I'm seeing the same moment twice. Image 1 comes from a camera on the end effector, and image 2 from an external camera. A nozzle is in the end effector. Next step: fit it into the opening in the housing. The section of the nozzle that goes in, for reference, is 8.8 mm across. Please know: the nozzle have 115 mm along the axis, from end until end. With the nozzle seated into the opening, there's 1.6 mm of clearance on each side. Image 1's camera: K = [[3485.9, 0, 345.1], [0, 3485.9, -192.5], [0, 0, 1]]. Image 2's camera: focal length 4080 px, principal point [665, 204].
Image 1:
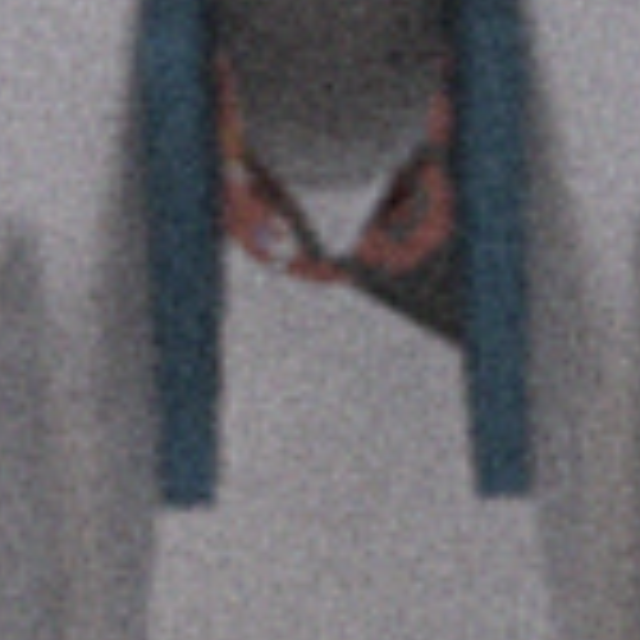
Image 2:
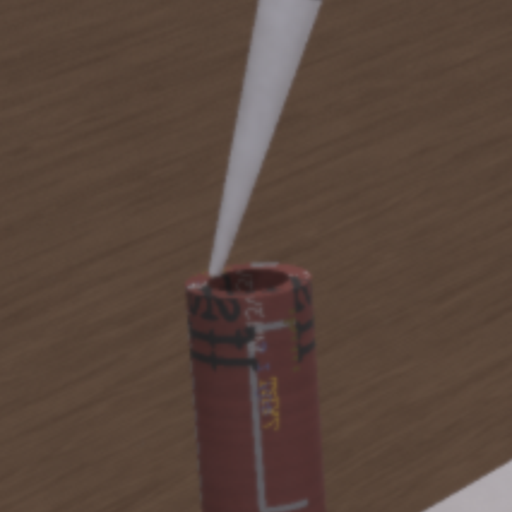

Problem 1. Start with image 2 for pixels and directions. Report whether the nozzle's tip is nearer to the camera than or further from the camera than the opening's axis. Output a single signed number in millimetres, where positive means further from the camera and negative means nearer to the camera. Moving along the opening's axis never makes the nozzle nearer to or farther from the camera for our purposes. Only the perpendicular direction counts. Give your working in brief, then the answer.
Leading end at [214, 274], opening at [248, 280]
Gap along the axis ≈ 2.2 mm
Pushed straight in, it lands at [215, 289]
Its miss has a component of 6.9 px nearer to the camera
Scale that way ≈ 1.89 px/mm
Offset = 6.9 / 1.89 = 3.7 mm
Final answer: -3.7

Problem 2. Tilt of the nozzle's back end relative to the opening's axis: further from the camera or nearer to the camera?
Further

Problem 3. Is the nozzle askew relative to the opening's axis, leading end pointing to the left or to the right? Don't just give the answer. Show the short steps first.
Leading end at [214, 274]
30 mm back along its center line: [270, 72]
If it were straight, that would be at [199, 69]
The difference has a component of 69.9 px to the right
At about 7.1 px/mm, that's 69.9 / 7.1 = 9.8 mm
Its back end leans asin(9.8 / 30) = 19° that way, so its leading end points to the left
Final answer: Left

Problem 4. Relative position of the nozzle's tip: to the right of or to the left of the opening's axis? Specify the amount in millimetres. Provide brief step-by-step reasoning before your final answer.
Leading end at [214, 274], opening at [248, 280]
Gap along the axis ≈ 2.2 mm
Pushed straight in, it lands at [215, 289]
Its miss has a component of 33.1 px to the left
Scale that way ≈ 7.02 px/mm
Offset = 33.1 / 7.02 = 4.7 mm
Final answer: 4.7 mm left
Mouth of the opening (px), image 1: [334, 141]
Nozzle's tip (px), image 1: [338, 243]
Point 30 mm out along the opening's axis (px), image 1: [300, 234]
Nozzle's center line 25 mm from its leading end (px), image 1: [335, 163]
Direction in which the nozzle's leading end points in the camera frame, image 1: [0.00, 0.30, 0.96]
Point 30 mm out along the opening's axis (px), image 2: [234, 77]
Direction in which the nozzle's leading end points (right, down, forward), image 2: [-0.27, 0.96, 0.05]
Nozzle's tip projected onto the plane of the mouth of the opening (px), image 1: [340, 236]

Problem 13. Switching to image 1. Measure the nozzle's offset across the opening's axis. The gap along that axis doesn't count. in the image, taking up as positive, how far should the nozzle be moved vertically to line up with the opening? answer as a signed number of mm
+6.0 mm
